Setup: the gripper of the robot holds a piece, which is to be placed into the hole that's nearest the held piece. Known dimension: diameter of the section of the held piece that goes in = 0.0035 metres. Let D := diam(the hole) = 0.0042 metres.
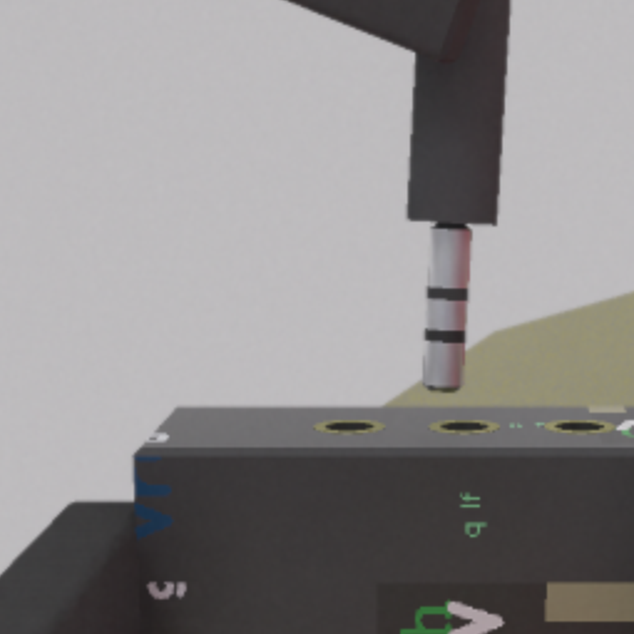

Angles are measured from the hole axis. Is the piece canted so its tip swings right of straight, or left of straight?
Left

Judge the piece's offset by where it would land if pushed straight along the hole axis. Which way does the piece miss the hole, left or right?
left

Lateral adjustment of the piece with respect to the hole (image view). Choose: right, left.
Right

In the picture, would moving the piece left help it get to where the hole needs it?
No

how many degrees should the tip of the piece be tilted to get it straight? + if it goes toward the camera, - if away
-4°

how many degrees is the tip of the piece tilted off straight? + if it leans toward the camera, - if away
+4°

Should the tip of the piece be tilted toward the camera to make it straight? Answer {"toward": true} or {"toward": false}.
{"toward": false}
